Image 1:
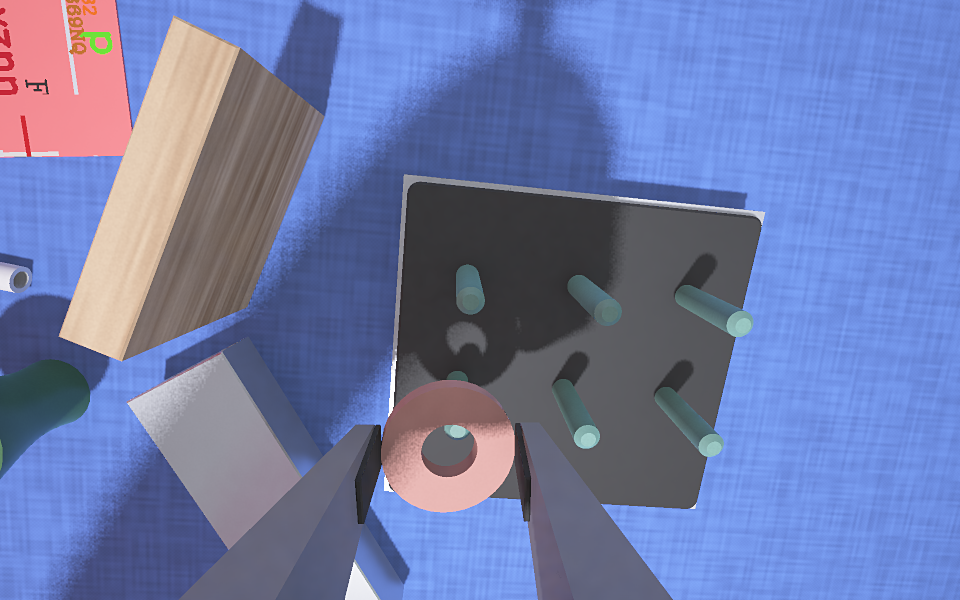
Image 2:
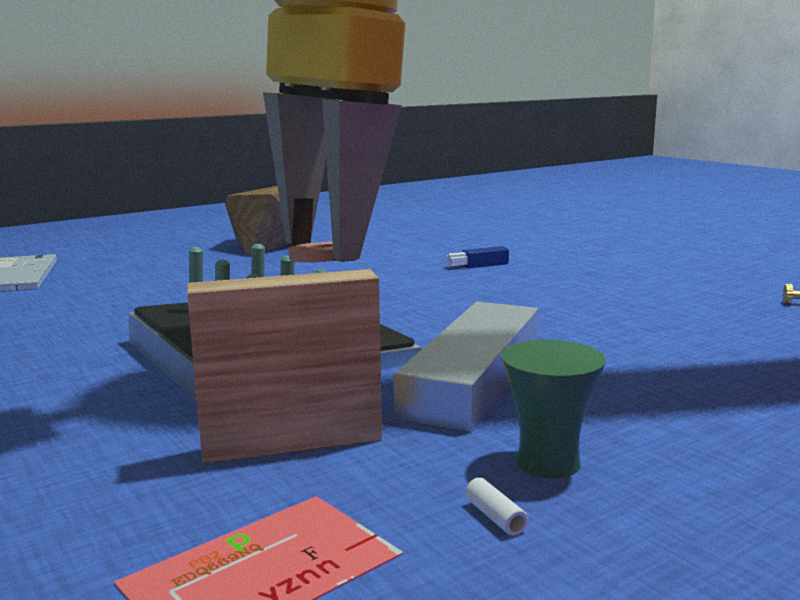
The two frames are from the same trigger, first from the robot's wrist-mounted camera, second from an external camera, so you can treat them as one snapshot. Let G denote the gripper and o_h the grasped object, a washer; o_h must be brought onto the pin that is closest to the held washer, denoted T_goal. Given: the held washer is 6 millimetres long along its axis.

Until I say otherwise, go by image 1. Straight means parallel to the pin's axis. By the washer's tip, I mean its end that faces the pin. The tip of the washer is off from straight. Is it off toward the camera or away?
away
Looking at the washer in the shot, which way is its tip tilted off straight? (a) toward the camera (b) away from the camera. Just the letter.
b
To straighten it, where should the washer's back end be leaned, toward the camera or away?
It should be leaned away from the camera.
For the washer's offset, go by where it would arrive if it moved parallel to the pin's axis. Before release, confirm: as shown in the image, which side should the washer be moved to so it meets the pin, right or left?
Right
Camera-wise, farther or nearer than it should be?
Nearer
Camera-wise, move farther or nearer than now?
Farther
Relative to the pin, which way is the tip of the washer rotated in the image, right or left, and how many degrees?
Left, 6 degrees
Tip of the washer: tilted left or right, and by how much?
Left by 6°
